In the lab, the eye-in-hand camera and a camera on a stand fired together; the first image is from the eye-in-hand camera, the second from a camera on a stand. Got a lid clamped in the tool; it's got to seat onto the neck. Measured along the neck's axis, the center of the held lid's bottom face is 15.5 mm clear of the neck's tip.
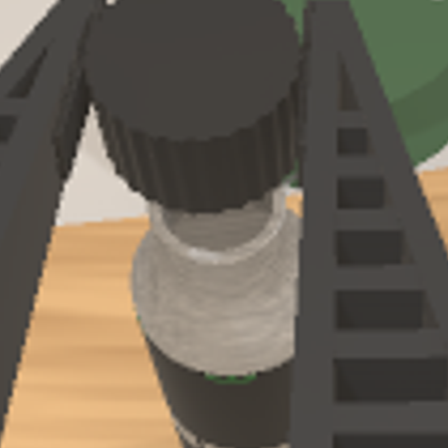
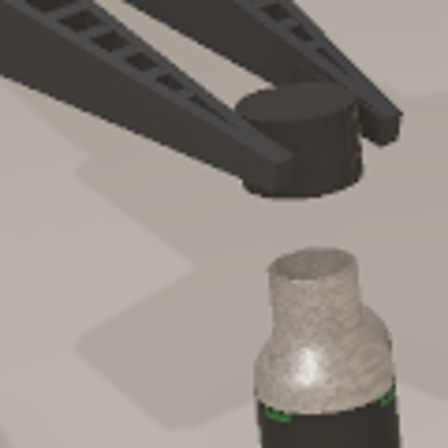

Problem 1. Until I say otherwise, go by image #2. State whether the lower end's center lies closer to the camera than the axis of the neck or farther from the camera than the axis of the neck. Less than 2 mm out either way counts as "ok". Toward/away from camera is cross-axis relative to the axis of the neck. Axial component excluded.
ok
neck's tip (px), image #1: (216, 202)
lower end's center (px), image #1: (204, 128)
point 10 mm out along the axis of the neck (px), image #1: (209, 156)
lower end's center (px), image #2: (303, 178)
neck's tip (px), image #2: (312, 263)
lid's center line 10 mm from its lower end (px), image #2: (297, 122)
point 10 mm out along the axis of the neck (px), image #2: (306, 209)
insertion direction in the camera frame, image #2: [0.10, 0.91, 0.40]
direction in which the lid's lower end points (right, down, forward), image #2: [0.10, 0.91, 0.40]
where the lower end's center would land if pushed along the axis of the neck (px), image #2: (312, 263)
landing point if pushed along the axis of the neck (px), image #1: (216, 202)
